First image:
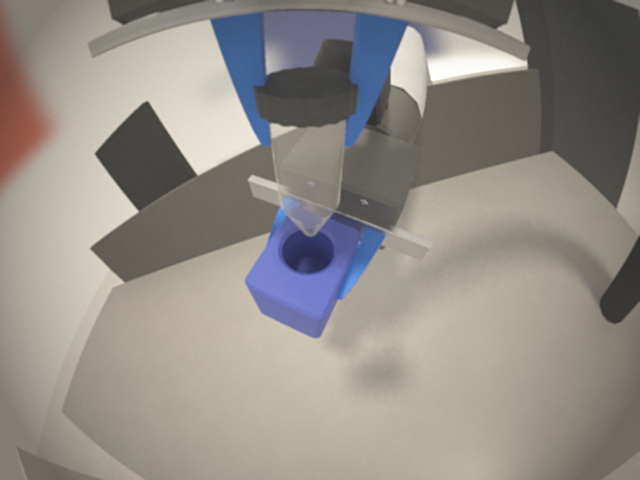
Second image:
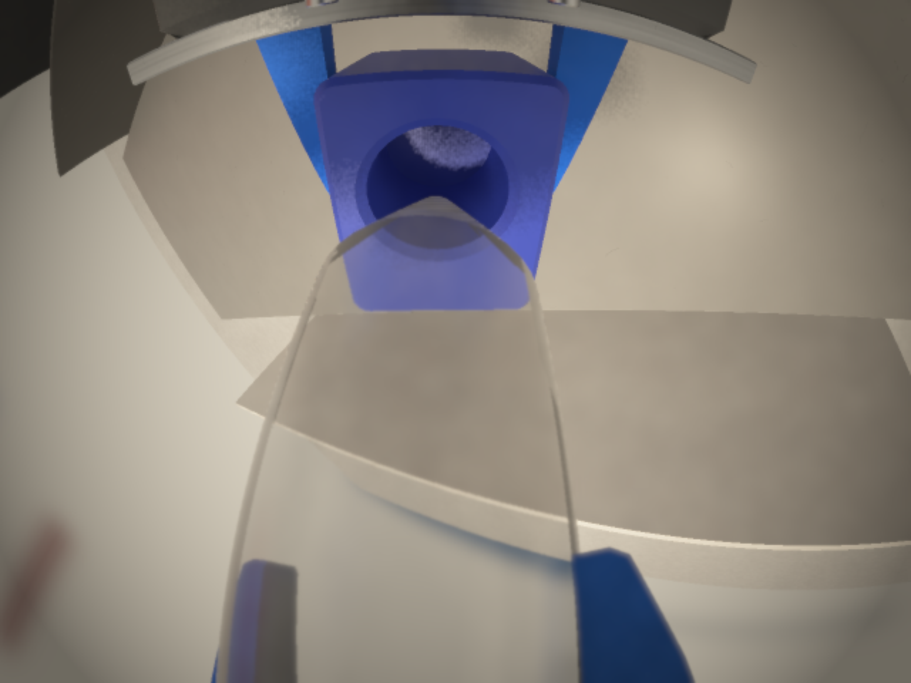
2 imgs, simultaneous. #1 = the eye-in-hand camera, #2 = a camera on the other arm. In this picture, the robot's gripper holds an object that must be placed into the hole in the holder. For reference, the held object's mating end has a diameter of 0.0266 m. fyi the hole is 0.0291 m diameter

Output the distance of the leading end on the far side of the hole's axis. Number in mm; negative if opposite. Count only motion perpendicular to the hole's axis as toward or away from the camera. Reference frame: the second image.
-3
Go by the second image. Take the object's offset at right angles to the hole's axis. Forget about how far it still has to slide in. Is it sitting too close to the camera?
Yes
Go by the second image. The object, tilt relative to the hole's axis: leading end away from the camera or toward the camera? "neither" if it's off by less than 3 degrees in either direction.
neither
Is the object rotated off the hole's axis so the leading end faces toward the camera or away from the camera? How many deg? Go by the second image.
Away, 1 degree
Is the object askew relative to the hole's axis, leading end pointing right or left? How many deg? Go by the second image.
Right, 2 degrees
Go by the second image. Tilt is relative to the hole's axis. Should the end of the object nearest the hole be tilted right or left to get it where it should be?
left
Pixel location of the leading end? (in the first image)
(310, 231)
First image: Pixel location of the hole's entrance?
(308, 248)
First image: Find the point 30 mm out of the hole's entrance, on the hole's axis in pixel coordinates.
(308, 213)
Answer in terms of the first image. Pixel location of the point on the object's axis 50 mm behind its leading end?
(308, 149)
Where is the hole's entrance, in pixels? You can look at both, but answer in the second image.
(437, 197)
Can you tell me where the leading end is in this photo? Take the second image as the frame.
(435, 213)
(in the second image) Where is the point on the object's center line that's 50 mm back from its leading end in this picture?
(407, 549)
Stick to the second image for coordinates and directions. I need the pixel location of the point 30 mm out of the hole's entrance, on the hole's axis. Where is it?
(436, 301)
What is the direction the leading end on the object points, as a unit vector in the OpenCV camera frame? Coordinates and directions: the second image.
[0.01, -0.76, 0.65]
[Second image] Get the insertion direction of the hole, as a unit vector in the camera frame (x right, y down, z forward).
[-0.03, -0.77, 0.63]
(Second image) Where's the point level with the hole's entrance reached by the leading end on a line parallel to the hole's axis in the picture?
(436, 183)
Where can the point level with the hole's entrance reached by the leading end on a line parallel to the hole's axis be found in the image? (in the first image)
(310, 243)
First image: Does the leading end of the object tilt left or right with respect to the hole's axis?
Right
